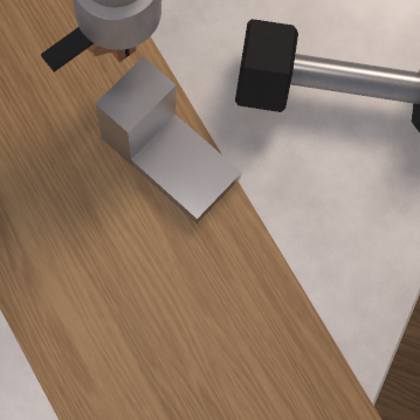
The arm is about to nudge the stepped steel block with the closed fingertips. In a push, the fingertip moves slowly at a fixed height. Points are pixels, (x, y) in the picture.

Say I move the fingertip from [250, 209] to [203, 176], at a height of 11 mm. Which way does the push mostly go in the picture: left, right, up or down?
left

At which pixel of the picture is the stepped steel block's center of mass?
[151, 129]

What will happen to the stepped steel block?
It slides along with almost no turn.
